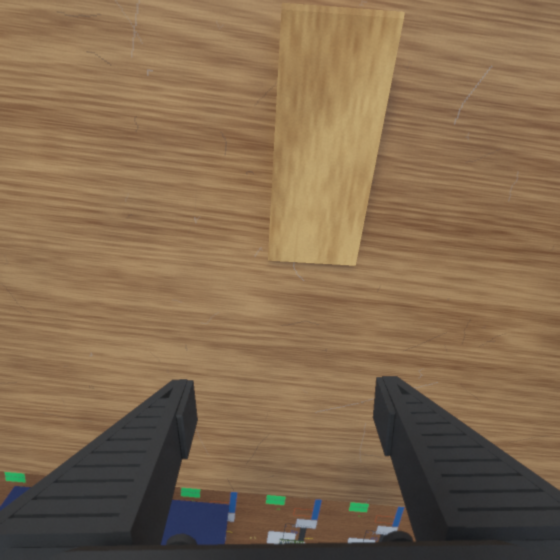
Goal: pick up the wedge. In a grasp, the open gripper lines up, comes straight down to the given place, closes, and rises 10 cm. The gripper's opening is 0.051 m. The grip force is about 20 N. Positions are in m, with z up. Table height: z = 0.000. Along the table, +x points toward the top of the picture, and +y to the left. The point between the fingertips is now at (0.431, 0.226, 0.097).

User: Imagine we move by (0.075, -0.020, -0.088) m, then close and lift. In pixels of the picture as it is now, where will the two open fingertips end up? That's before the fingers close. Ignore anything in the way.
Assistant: (268, 117) and (391, 115)

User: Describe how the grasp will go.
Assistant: It's held firmly, and lifts cleanly.

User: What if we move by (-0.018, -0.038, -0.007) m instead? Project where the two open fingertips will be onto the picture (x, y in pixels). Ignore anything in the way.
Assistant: (323, 432) and (483, 430)

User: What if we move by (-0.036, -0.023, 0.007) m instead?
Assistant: (276, 509) and (444, 507)

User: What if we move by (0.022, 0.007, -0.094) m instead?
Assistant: (213, 234) and (320, 232)

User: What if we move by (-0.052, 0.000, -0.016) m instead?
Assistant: (214, 487) and (352, 485)

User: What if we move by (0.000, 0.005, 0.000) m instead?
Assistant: (179, 401) and (356, 398)

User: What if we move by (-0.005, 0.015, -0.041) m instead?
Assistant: (175, 342) and (309, 340)

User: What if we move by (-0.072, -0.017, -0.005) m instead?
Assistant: (261, 554) and (402, 552)

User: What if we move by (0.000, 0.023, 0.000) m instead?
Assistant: (115, 400) and (293, 397)
